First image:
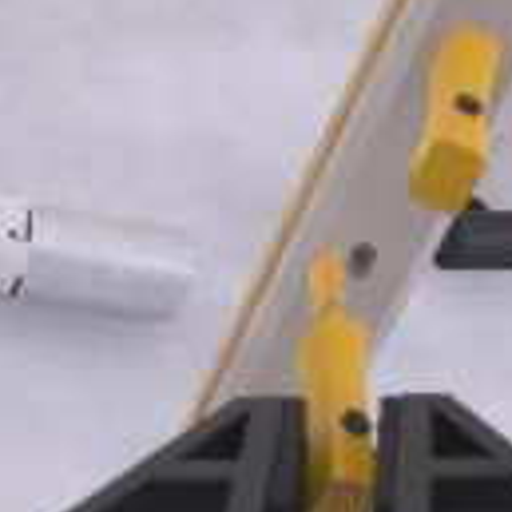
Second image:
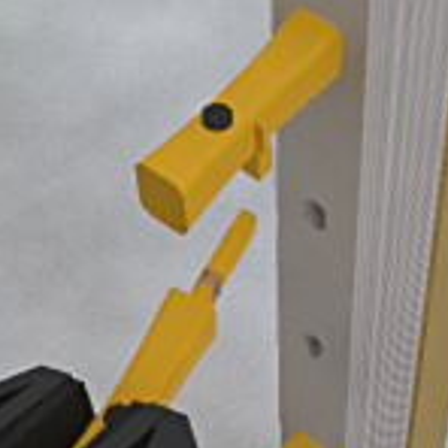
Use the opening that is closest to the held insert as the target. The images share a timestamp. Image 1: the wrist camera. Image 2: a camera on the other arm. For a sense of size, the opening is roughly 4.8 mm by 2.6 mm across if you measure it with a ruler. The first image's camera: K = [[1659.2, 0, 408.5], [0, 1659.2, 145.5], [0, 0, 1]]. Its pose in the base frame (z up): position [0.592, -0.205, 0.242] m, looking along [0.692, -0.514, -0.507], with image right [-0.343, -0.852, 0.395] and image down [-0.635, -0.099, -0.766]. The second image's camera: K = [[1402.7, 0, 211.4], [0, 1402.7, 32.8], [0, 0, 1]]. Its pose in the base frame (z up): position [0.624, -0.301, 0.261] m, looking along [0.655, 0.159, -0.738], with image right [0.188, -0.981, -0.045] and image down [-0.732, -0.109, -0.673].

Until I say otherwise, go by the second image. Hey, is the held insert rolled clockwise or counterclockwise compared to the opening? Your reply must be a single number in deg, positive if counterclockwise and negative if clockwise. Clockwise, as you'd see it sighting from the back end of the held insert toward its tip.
-4

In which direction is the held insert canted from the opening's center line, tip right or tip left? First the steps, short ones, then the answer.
Tip at (247, 221)
20 mm back along its center line: (150, 383)
If it were straight, that would be at (114, 364)
The difference has a component of 39.8 px right
At about 10.97 px/mm, that's 39.8 / 10.97 = 3.6 mm
Its back end leans asin(3.6 / 20) = 10° that way, so its tip points left
Answer: Left

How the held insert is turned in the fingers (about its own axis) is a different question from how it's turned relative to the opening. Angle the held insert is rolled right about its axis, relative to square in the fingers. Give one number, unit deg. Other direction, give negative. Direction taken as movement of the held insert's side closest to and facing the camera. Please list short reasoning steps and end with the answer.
Across its tip, its midline runs from (238, 217) to (256, 225)
Square in the fingers, that would run from (239, 220) to (255, 222)
So it's rolled about 29° right
Answer: 29

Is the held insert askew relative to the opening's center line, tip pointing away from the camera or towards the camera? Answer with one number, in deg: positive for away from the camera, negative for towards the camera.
5

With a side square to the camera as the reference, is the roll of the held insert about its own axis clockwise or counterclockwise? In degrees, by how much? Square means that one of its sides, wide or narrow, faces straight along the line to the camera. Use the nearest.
Unclear from this view: somewhere between 10 degrees counterclockwise and 43 degrees counterclockwise. A closer look or another angle would help.

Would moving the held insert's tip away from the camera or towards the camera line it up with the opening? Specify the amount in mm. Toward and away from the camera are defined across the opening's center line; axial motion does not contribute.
Away, 0.3 mm

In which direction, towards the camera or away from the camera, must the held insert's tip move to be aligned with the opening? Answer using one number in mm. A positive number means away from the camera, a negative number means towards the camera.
0.3
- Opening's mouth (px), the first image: (360, 261)
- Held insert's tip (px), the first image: (324, 264)
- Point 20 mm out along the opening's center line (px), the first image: (334, 382)
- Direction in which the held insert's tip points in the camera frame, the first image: [-0.09, -0.57, 0.82]
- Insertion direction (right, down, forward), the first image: [0.10, -0.51, 0.85]
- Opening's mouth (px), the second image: (314, 215)
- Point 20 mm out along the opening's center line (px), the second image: (189, 354)
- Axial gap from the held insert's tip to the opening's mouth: 5.8 mm
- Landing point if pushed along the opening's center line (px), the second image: (283, 183)
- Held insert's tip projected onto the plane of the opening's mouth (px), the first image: (332, 232)

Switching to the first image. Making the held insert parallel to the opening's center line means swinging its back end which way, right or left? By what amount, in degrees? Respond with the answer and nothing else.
Left, 12 degrees

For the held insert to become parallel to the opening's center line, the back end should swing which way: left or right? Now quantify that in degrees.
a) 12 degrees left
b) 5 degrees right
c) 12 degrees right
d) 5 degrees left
a
